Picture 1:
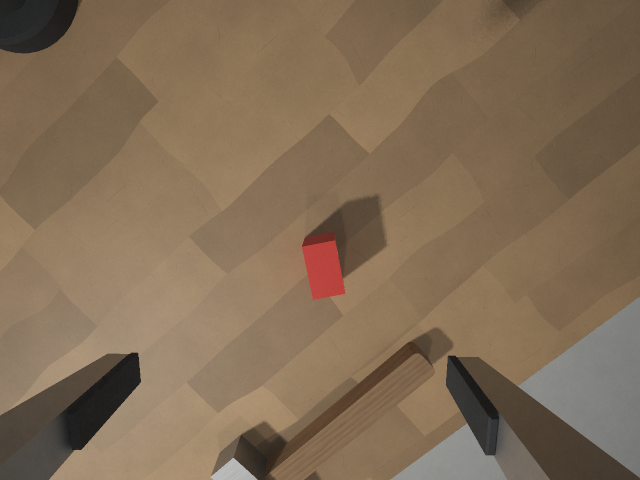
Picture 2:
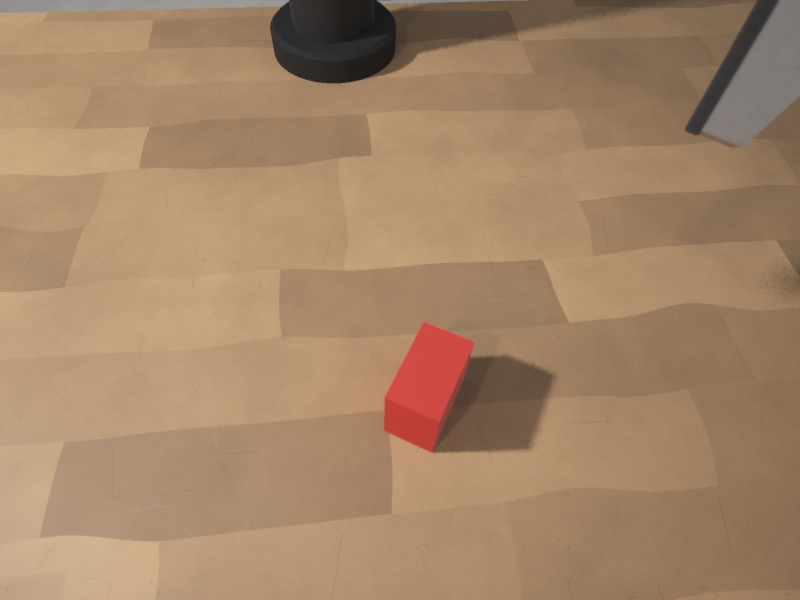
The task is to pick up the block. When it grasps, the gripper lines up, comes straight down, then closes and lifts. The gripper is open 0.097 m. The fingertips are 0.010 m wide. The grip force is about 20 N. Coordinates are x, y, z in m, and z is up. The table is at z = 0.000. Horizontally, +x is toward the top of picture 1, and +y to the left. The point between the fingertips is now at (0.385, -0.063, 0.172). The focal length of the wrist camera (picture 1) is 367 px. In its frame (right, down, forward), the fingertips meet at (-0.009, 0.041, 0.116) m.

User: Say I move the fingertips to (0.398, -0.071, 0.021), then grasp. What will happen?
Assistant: It's held firmly, and lifts cleanly.
